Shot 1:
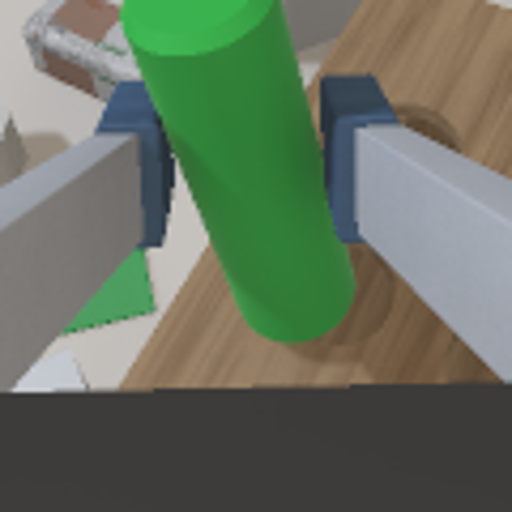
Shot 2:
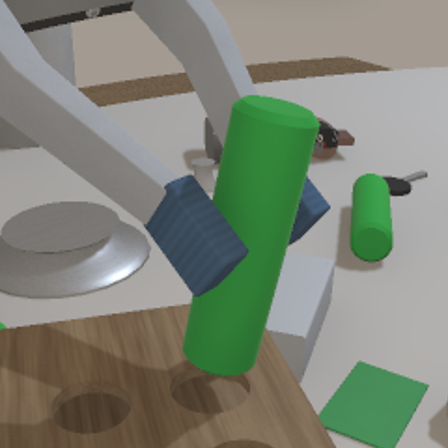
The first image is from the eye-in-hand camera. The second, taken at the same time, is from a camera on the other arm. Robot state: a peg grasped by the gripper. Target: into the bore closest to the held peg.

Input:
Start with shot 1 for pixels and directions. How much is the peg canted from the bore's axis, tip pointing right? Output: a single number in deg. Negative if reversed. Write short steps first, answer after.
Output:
Tip at (297, 293)
50 mm back along its center line: (234, 107)
If it were straight, that would be at (286, 133)
The difference has a component of 52.3 px left
At about 6.95 px/mm, that's 52.3 / 6.95 = 7.5 mm
Its rear end leans asin(7.5 / 50) = 9° that way, so its tip points right
So: 9
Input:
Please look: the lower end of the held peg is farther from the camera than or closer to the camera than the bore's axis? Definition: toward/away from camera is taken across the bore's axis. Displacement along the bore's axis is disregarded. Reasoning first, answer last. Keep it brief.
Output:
Shot 1: tip at (297, 293), bore at (333, 286)
Shot 2: tip at (218, 357), bore at (210, 387)
Let g be the gap along the axis, d the offset away from shot 1's camera, and s the offset to the right in shot 1
s ≈ -6.6 mm
In shot 1 it looks -1.3 mm out along the axis: 0.44 g + 0.9 d + 0.04 s = -1.3
In shot 2 it looks 8.4 mm out along the axis: 0.78 g - 0.46 d - 0.43 s = 8.4
Solving: g = 5.0 mm, d = -3.6 mm
So: closer
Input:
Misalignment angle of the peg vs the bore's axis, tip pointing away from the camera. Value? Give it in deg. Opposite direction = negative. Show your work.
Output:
If it were straight, the peg would be seen about 26° from end-on
It's seen about 33° from end-on
Its rear end leans 33 - 26 = 7° farther from the camera, so its tip points closer to the camera
So: -7
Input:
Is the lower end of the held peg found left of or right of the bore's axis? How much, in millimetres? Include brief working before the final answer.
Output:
Tip at (297, 293), bore at (333, 286)
Gap along the axis ≈ 5.0 mm
Pushed straight in, it lands at (298, 306)
Its miss has a component of 36.1 px left
Scale that way ≈ 5.48 px/mm
Offset = 36.1 / 5.48 = 6.6 mm
So: left, 6.6 mm
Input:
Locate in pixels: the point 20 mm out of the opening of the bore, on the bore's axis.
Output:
(332, 232)
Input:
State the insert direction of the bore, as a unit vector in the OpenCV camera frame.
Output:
[0.09, 0.67, 0.74]
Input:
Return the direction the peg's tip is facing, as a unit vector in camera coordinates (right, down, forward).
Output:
[0.24, 0.73, 0.64]
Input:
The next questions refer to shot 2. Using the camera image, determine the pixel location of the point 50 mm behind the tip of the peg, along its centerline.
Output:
(256, 196)
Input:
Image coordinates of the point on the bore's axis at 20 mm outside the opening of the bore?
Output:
(210, 328)
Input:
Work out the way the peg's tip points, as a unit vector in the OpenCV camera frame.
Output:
[-0.20, 0.84, 0.51]
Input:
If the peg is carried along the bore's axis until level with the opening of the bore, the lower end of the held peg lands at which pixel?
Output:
(217, 371)
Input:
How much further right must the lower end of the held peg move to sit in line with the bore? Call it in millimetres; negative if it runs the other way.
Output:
-2.2
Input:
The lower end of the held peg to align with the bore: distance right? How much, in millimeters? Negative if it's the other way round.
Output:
-2.2
